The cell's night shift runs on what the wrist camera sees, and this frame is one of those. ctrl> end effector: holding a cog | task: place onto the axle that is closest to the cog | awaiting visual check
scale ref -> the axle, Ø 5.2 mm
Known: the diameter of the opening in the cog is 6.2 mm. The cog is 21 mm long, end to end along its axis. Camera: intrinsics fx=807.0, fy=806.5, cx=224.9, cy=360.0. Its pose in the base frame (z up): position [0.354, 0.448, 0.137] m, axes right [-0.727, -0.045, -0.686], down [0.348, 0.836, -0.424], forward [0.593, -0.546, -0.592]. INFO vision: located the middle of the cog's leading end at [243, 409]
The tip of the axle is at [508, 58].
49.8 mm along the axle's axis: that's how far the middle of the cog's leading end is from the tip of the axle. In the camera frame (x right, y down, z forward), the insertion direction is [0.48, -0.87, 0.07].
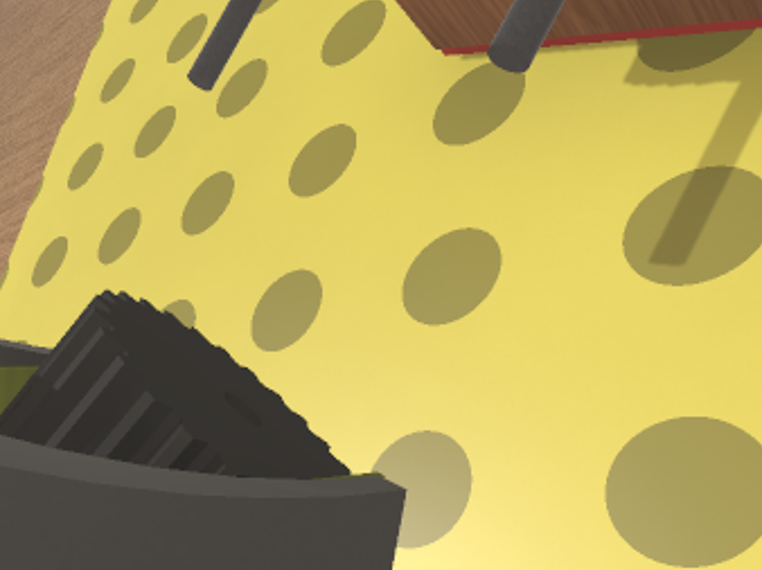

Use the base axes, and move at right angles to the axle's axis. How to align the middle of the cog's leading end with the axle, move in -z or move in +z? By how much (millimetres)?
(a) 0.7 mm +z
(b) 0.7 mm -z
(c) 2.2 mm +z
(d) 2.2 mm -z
d
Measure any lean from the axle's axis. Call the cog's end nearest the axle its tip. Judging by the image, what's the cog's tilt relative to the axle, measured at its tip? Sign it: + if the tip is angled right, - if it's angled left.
13°
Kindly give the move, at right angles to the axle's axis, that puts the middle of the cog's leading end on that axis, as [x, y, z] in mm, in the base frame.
[-7.2, 5.5, -2.2]
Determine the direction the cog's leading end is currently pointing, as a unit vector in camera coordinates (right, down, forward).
[0.64, -0.74, -0.20]
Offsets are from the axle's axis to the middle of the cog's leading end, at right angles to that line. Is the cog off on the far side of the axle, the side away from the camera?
Yes
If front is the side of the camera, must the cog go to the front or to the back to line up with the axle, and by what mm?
To the front, 5.3 mm.
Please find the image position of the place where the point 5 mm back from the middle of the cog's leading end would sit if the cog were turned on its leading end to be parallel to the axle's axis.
[223, 446]
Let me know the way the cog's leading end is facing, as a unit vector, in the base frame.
[-0.84, -0.54, 0.00]
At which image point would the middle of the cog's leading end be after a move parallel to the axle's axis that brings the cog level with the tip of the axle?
[438, 51]
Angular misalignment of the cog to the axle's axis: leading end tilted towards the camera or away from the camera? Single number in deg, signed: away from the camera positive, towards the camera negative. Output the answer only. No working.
-15
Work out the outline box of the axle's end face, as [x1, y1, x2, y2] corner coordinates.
[487, 43, 529, 72]
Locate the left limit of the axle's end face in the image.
[488, 48]
